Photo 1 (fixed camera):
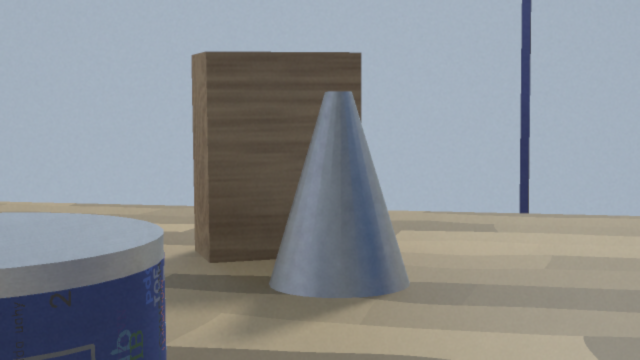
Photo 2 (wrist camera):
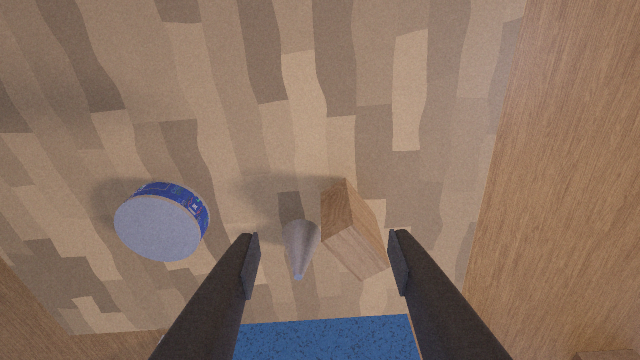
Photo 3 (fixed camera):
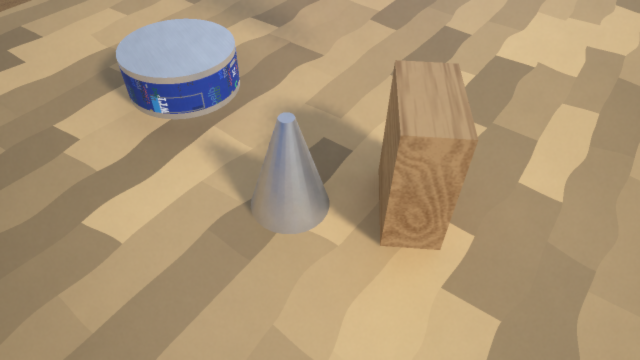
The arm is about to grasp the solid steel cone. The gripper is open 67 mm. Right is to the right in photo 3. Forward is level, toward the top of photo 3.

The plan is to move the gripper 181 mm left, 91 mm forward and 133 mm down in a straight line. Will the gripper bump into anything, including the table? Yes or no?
Yes
